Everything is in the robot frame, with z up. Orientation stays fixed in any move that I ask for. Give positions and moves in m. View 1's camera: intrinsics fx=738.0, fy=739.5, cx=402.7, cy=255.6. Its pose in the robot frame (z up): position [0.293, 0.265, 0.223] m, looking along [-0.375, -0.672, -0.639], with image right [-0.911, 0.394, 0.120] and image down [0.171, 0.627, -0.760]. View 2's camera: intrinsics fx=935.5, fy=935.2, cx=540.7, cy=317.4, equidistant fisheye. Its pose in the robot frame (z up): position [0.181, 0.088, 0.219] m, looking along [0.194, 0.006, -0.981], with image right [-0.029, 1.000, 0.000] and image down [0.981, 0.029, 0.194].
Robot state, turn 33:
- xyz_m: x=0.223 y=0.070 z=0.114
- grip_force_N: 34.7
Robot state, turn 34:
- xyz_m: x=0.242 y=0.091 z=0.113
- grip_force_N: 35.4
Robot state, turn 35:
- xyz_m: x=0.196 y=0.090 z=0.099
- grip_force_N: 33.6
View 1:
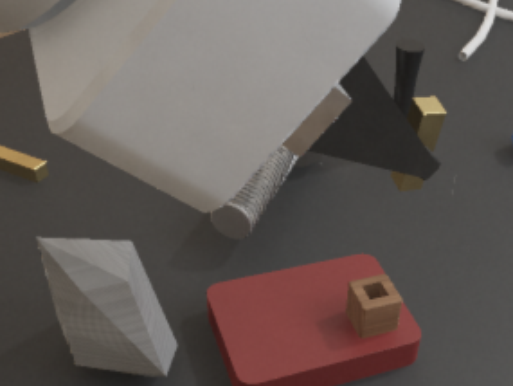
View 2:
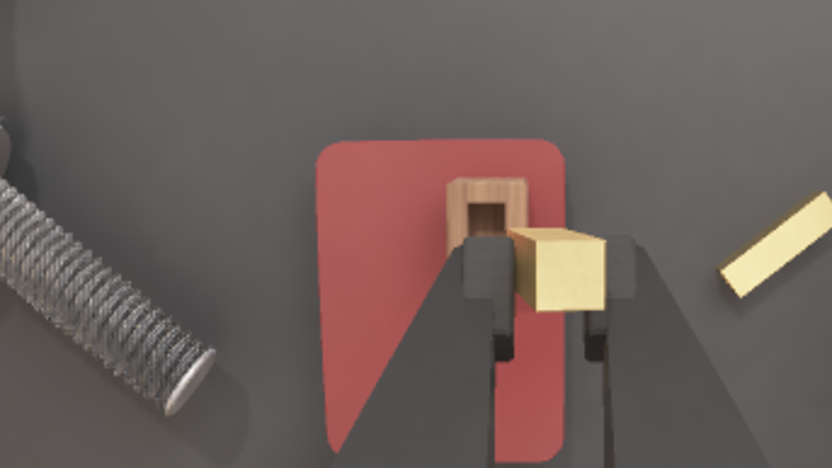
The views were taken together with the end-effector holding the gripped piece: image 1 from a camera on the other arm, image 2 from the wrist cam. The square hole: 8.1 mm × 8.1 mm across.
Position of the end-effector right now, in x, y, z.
x=0.196 y=0.090 z=0.099
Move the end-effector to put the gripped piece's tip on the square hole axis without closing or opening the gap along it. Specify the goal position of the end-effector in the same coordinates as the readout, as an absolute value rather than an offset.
x=0.197 y=0.080 z=0.099
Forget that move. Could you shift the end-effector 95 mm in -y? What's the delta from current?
x=0.000 y=-0.095 z=0.000
